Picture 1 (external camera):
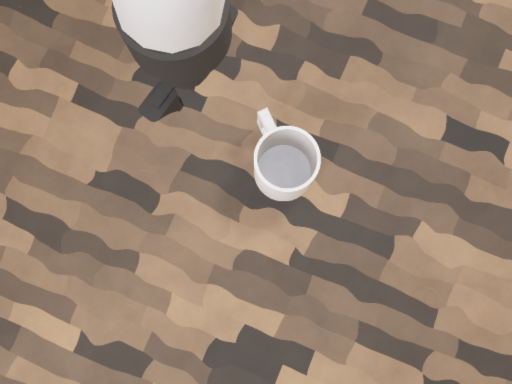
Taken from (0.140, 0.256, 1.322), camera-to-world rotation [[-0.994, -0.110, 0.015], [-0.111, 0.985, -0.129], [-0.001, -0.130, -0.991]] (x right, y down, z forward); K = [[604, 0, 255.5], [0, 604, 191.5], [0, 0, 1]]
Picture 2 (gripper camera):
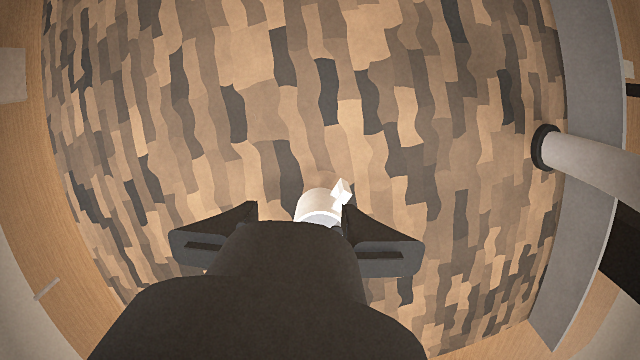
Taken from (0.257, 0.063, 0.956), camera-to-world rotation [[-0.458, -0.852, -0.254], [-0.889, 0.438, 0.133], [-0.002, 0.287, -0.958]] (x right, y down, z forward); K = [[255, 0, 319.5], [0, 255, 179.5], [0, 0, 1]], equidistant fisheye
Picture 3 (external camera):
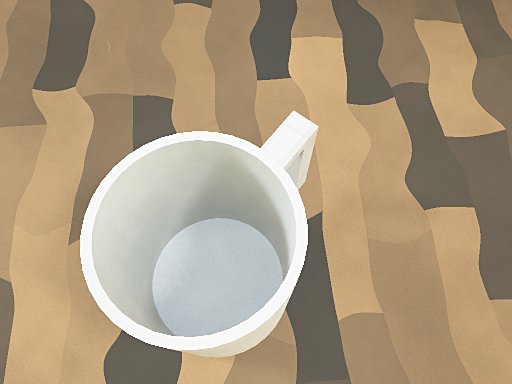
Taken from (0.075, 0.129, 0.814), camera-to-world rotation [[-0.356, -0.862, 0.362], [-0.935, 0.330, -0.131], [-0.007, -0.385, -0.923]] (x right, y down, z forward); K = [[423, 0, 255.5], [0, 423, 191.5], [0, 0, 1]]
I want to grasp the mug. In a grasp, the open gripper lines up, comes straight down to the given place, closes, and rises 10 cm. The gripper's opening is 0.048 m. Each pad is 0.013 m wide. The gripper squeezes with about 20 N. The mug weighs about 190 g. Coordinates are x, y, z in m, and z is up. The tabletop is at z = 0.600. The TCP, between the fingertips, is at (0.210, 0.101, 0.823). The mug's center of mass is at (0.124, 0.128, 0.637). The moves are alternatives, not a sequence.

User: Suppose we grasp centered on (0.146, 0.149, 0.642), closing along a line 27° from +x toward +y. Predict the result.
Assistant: It's held firmly, and lifts cleanly.

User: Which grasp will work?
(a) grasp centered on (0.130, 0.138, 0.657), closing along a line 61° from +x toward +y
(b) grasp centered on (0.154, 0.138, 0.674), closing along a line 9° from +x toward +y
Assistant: (b)

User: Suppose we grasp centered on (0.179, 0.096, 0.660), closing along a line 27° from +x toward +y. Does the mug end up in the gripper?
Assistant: No
